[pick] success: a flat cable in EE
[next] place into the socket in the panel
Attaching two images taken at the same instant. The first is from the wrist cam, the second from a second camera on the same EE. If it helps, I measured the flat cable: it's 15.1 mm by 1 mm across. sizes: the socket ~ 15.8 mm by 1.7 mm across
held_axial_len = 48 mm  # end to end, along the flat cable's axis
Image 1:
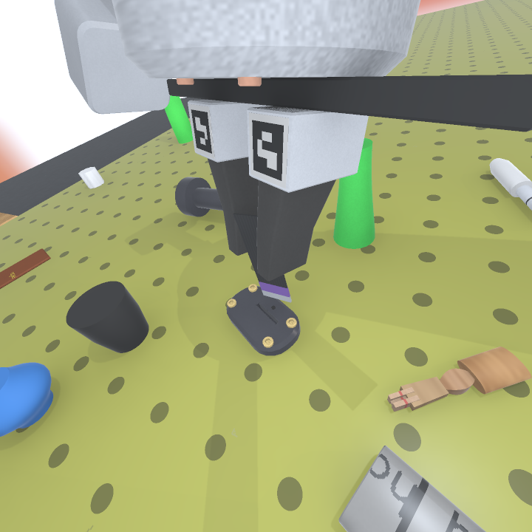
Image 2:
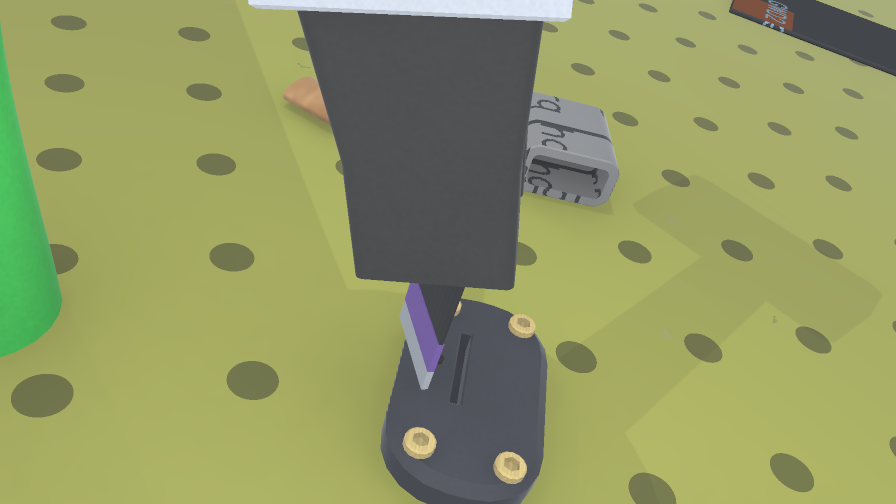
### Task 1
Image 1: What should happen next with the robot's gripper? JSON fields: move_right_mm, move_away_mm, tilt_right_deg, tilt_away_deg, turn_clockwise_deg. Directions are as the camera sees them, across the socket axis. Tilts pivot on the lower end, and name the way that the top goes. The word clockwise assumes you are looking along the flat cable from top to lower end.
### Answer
{"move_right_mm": -6.8, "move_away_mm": -5.0, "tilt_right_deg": 2, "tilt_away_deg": -1, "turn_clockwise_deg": 24}

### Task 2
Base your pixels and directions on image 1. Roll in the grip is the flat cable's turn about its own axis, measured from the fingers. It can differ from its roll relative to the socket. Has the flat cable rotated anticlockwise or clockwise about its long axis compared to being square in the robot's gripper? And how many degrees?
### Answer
24° anticlockwise
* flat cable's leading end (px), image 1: (277, 298)
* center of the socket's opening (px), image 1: (267, 312)
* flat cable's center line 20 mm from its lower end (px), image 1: (267, 269)
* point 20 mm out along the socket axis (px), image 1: (257, 285)
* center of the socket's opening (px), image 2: (461, 366)
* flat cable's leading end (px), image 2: (412, 351)
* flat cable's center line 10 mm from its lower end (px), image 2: (428, 306)
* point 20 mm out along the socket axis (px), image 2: (496, 274)
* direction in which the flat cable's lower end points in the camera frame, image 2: [-0.26, 0.74, 0.62]
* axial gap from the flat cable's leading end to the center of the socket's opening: 2 mm
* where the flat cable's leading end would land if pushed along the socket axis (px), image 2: (410, 359)
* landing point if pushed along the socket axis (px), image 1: (278, 300)
